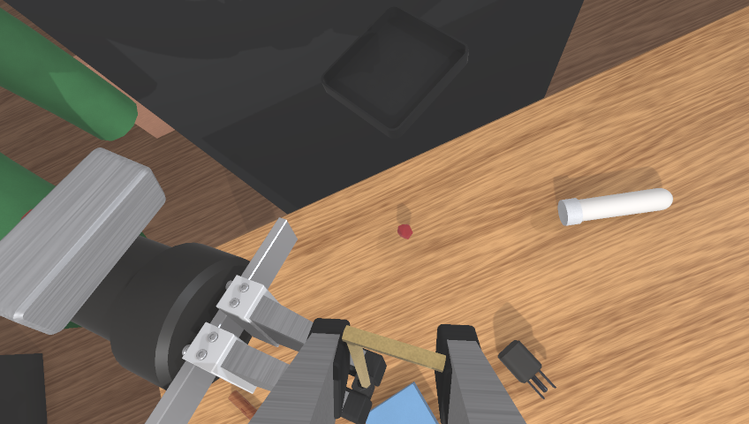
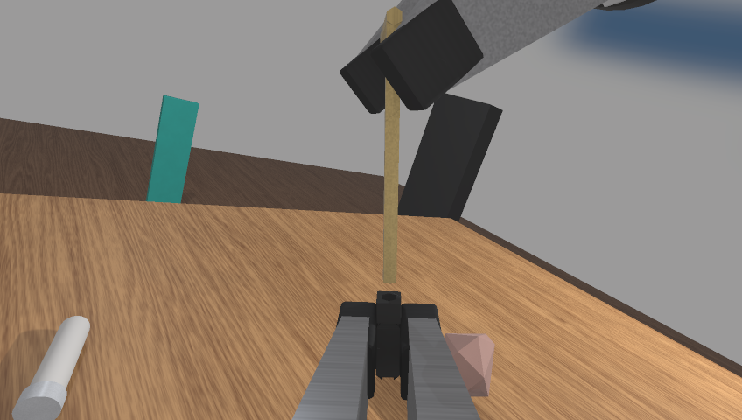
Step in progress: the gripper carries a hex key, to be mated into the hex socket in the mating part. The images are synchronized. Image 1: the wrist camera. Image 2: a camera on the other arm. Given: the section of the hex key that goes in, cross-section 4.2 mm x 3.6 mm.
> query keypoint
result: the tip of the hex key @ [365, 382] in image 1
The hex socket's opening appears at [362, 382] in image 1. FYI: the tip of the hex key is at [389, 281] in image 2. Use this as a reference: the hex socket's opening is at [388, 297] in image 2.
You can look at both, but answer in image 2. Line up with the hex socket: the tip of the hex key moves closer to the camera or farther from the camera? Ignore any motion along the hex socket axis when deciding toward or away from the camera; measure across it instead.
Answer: closer

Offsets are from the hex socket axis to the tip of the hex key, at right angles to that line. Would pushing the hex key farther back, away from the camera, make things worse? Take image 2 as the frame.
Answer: Yes

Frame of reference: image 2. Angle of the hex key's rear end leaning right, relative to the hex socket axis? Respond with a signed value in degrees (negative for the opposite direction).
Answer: 0

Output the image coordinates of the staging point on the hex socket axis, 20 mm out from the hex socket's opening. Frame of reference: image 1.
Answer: [359, 372]

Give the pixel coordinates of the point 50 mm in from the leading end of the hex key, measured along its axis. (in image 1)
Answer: [357, 352]

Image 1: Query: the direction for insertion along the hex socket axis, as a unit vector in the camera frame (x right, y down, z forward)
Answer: [0.03, 0.55, 0.83]

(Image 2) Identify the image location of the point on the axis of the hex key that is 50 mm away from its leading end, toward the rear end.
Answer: [392, 96]

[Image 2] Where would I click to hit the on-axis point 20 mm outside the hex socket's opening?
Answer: [389, 228]

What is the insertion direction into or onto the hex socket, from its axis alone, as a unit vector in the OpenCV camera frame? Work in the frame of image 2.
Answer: [0.00, 0.98, 0.22]

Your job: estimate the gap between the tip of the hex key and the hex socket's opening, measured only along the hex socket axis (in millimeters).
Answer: 3.9 mm

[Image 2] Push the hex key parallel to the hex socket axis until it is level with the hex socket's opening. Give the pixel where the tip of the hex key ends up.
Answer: [389, 294]

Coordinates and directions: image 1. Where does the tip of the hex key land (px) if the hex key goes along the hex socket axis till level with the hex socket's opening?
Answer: [366, 384]
